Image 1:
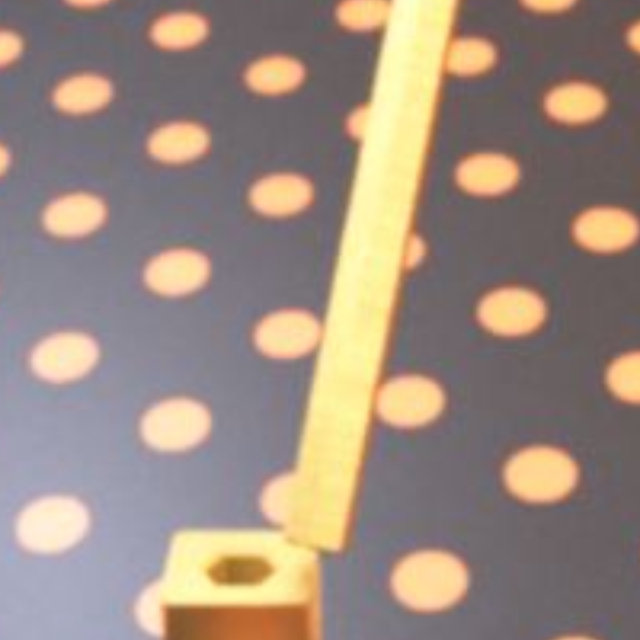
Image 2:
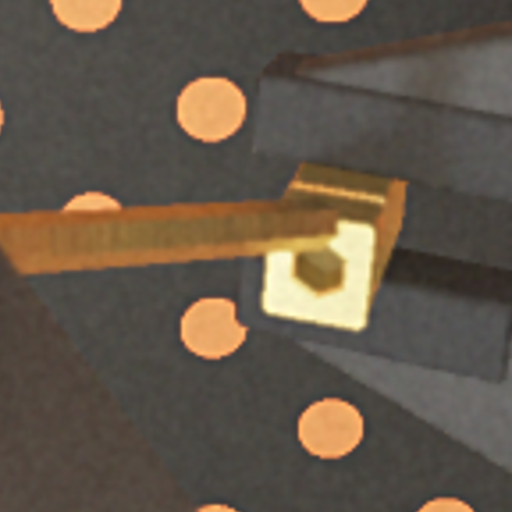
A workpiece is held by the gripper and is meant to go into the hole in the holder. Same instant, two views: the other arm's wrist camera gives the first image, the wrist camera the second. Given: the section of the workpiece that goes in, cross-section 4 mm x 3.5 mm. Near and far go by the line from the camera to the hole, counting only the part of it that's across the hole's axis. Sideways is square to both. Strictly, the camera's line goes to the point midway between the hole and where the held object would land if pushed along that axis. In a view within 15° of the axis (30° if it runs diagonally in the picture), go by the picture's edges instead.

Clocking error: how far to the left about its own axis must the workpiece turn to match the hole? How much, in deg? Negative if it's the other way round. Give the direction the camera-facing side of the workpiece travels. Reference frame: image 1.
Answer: 18
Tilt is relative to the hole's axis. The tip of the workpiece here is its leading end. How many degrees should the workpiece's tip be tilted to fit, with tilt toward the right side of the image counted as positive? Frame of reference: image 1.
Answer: 14°
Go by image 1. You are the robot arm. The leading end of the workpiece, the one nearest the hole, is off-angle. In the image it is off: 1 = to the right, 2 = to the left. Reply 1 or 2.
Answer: 2
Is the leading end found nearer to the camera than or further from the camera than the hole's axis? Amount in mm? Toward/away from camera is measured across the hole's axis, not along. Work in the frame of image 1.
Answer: nearer, 0.5 mm
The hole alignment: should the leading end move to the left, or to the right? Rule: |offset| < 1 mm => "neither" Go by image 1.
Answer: left
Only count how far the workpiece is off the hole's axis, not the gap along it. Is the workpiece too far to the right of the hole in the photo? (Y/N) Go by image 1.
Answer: Y
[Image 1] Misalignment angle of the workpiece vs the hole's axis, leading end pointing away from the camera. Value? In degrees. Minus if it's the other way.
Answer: -26
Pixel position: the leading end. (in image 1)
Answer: [313, 548]
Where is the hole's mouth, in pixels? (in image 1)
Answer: [240, 567]
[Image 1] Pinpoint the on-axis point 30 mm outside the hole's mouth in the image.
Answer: [211, 80]
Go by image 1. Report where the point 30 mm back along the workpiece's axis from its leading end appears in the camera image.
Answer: [416, 55]
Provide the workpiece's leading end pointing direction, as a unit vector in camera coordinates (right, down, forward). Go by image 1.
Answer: [-0.20, 0.98, 0.02]
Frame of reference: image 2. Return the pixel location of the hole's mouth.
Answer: [318, 269]
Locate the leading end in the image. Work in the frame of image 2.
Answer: [321, 223]
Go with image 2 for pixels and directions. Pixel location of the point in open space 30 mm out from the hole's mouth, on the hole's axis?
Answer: [242, 436]
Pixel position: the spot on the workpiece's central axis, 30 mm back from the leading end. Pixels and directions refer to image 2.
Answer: [70, 240]
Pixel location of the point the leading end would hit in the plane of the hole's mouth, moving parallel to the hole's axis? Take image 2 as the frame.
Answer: [324, 217]
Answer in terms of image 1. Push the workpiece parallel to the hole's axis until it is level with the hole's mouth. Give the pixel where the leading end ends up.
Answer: [314, 567]
